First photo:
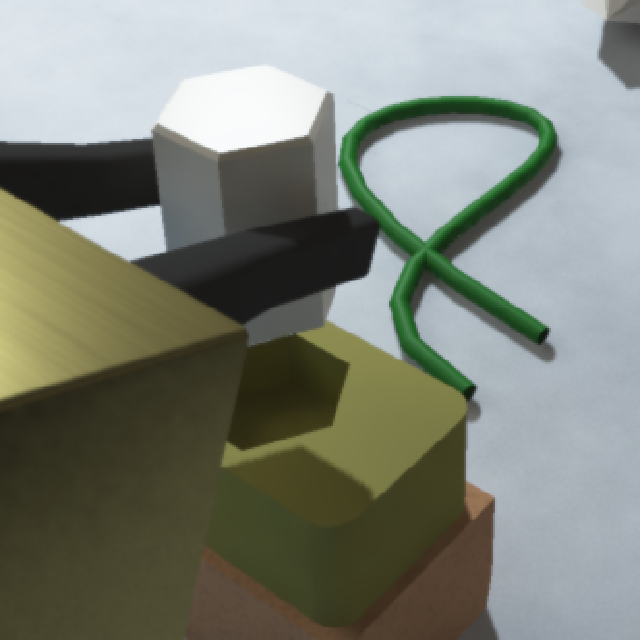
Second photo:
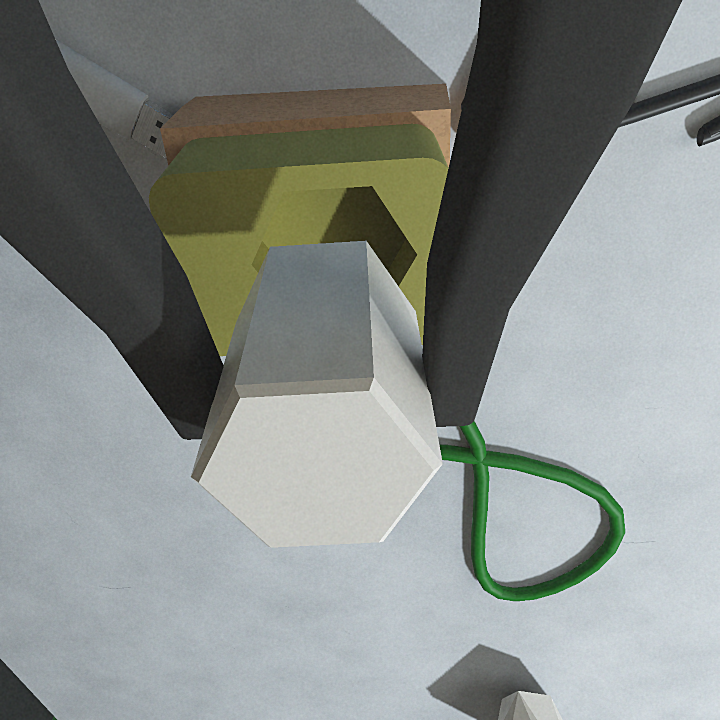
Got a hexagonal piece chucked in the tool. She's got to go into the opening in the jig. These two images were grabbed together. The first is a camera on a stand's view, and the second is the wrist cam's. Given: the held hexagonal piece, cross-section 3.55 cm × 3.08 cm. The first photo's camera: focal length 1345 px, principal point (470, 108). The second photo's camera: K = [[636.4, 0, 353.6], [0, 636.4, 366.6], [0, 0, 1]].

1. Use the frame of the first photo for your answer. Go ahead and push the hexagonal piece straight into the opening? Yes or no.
Yes. It's lined up and straight, so push it straight in.
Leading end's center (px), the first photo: (260, 296)
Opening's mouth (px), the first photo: (265, 386)
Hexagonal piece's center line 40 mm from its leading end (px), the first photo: (246, 133)
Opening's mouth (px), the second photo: (334, 259)
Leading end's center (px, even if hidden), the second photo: (325, 313)
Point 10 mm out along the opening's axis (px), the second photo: (333, 278)
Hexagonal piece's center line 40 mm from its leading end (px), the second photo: (317, 447)
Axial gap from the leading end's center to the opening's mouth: 25.9 mm
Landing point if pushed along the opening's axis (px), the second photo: (329, 258)
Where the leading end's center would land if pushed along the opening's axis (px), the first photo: (268, 389)
